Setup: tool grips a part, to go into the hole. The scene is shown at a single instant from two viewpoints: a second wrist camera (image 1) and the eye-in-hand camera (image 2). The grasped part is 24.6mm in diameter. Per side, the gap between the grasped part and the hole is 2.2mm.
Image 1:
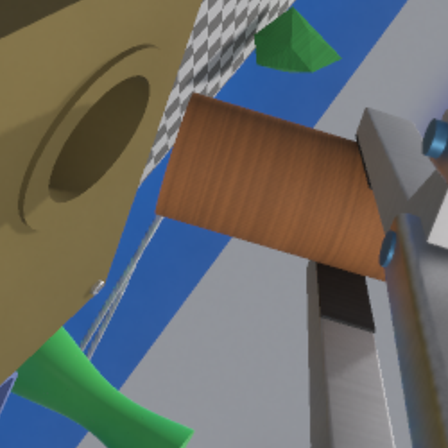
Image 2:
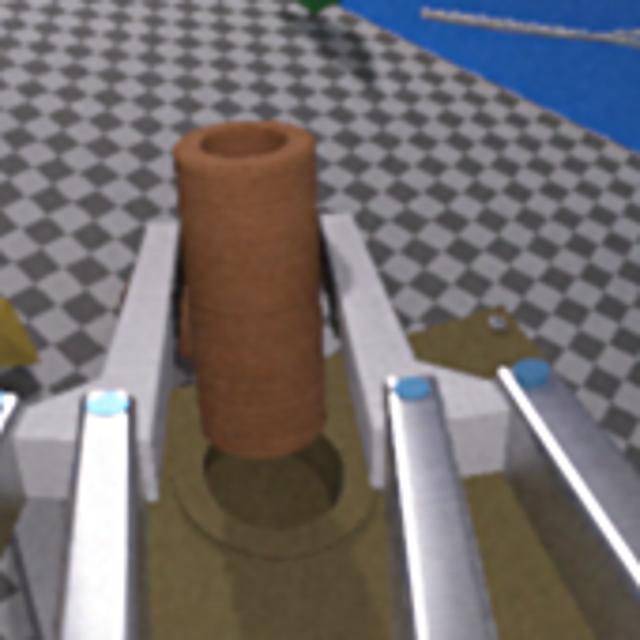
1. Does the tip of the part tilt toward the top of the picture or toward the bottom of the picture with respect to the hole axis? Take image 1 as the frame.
down
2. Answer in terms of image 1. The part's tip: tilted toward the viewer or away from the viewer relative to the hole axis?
toward
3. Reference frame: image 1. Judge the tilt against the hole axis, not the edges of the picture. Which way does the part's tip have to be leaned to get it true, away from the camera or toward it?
Away
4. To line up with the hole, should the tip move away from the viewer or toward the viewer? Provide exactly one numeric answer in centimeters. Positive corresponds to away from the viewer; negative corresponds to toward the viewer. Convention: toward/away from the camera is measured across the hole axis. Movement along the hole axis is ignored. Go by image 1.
-0.26
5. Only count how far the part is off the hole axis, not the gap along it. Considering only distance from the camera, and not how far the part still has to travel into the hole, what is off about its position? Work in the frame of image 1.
It is too far from the camera
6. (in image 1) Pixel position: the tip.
[174, 152]
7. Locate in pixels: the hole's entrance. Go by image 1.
[102, 139]
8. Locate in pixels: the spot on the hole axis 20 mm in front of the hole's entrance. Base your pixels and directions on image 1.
[184, 196]
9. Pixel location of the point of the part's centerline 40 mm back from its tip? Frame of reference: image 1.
[370, 211]
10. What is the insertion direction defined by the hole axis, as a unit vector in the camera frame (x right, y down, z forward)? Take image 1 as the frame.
[-0.83, -0.52, 0.21]
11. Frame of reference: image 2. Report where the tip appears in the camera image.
[263, 418]
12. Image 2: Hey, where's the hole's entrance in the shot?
[274, 470]
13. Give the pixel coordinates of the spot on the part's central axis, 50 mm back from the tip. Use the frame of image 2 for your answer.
[247, 197]
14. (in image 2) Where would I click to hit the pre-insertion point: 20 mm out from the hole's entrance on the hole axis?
[291, 420]
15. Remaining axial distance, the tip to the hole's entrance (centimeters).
1.27 cm
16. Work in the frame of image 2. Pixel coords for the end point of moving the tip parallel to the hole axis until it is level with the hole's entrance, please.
[254, 450]
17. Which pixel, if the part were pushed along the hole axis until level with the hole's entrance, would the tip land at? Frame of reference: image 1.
[123, 117]
